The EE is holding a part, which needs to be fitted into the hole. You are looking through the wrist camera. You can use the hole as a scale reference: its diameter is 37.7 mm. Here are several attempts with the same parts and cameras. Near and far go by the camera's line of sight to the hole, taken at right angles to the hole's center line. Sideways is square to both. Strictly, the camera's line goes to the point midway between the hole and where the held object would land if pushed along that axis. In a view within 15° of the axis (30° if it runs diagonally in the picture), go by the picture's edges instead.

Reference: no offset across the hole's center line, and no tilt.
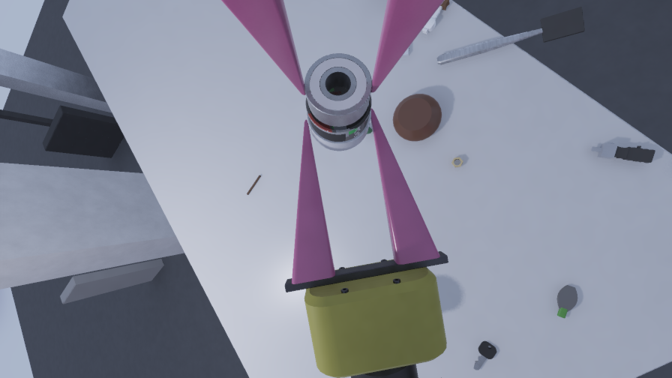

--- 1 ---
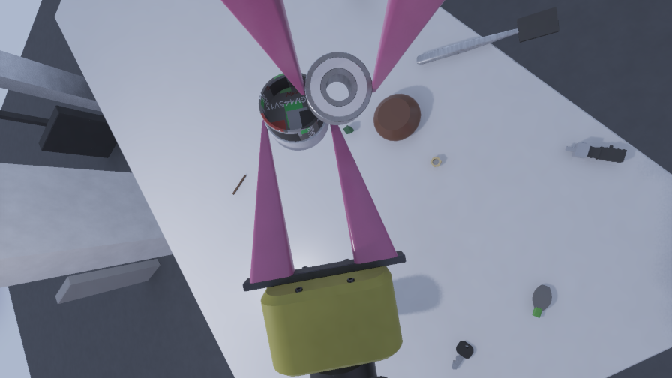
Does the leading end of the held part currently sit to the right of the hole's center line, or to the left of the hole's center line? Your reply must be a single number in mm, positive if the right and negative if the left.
+28.4
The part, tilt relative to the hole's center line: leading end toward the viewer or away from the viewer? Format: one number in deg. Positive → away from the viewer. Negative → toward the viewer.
+16.9
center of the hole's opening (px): [291, 101]
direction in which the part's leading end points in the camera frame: [-0.06, -0.12, 0.99]
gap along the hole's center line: 5.5 mm

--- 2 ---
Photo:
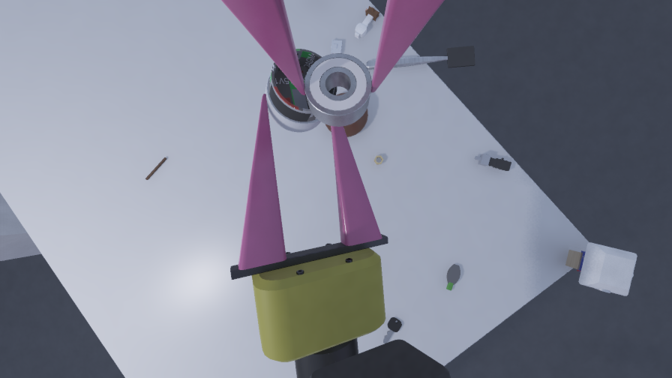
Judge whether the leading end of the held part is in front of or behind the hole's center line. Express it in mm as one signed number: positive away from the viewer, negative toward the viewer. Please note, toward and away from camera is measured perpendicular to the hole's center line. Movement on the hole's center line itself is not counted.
-2.4
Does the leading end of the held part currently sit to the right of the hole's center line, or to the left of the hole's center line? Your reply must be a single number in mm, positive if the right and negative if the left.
+21.9
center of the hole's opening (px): [305, 79]
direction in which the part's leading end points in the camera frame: [0.02, 0.16, 0.99]
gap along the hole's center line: 6.6 mm

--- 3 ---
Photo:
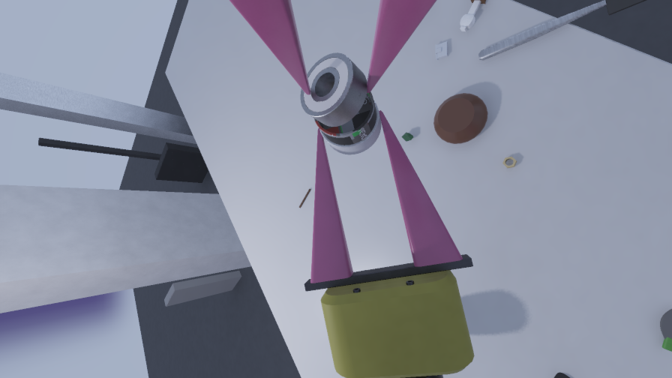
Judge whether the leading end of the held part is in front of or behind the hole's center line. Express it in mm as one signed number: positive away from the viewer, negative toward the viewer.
-3.4
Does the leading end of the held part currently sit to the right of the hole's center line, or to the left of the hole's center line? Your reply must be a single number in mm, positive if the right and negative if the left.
+1.4
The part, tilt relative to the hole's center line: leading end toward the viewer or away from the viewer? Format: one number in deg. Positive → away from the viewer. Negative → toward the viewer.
-8.2
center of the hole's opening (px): [342, 106]
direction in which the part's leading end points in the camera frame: [0.59, 0.18, 0.79]
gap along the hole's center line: 15.5 mm

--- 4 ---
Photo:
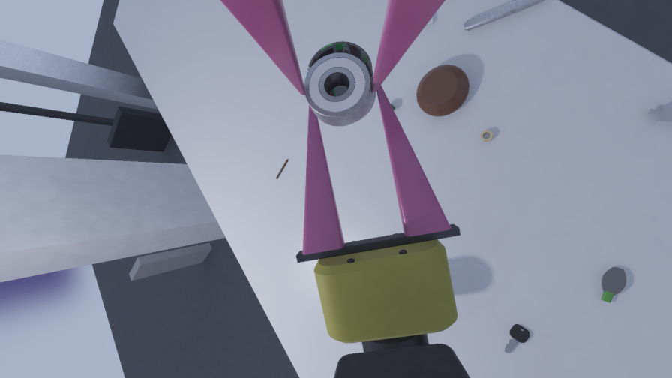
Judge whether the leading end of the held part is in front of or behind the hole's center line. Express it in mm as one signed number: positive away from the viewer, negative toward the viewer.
-16.6
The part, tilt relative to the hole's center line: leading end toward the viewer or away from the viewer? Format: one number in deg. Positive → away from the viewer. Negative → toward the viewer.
0.0
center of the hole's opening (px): [338, 72]
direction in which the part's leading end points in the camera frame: [0.16, 0.11, 0.98]
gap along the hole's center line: 1.9 mm

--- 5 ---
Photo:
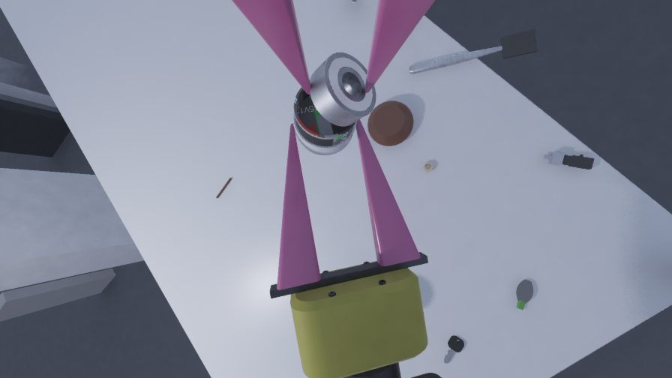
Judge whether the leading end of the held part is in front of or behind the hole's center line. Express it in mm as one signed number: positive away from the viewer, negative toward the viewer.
+2.6
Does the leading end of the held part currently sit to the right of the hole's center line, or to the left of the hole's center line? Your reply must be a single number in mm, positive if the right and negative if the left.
+4.7
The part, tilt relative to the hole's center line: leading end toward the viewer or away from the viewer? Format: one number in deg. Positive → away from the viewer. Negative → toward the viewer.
-7.8
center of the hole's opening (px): [326, 106]
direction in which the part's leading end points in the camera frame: [-0.59, 0.19, 0.78]
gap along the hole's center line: 9.7 mm

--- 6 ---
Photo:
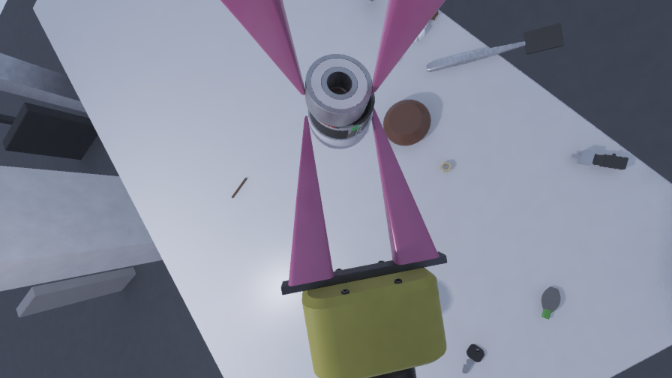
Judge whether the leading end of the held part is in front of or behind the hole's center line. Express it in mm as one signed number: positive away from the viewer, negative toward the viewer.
-2.0
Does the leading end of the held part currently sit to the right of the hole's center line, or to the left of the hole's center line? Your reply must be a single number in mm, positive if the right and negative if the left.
-3.2
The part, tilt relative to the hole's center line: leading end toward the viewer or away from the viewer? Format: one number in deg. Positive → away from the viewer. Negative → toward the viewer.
-2.1
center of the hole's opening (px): [341, 97]
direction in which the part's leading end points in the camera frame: [-0.12, 0.22, 0.97]
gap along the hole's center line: 1.9 mm

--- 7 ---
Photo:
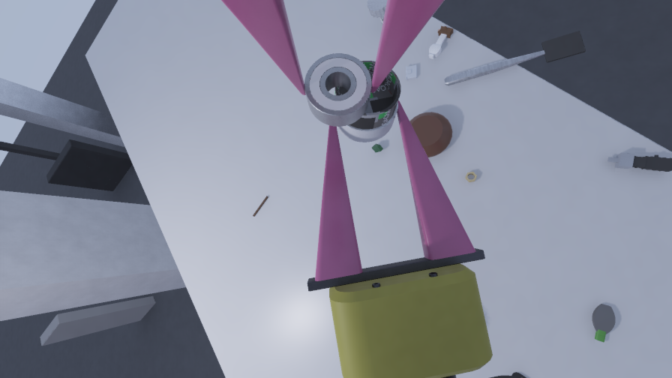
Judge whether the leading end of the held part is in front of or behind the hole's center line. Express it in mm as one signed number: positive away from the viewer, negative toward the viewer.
-10.8
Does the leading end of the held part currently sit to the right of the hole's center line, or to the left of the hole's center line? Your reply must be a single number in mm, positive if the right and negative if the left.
-17.5
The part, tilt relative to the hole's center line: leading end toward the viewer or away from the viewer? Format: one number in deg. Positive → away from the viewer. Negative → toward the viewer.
+8.1
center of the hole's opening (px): [367, 86]
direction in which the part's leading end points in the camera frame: [0.02, 0.16, 0.99]
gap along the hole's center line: 2.8 mm
